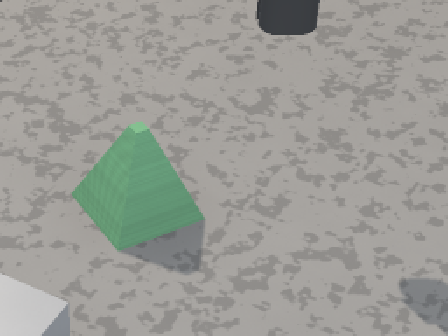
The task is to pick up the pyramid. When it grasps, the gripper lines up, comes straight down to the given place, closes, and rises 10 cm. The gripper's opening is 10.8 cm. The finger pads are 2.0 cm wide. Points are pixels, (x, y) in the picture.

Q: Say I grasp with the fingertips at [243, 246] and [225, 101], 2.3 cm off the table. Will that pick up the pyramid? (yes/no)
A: no
